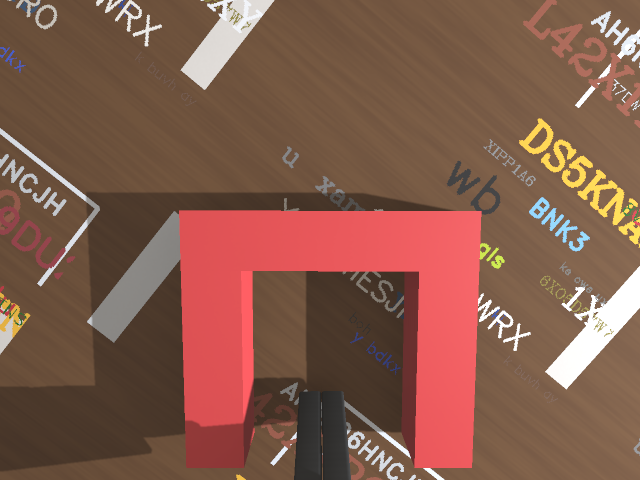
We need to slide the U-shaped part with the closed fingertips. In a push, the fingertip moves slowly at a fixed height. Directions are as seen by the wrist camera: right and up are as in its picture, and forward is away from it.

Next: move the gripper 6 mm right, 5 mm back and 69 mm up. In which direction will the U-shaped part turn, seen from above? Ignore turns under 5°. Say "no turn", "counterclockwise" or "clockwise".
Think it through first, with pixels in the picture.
The push goes from (321, 407) to (340, 186).
In the picture, it goes mostly up.
The center of mass is at (329, 309).
The push's line passes through the center of mass.
Pushing up, through the center of mass, slides it with almost no turn.
Answer: no turn

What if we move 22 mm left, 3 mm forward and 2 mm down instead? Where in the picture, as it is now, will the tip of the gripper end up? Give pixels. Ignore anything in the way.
(253, 409)
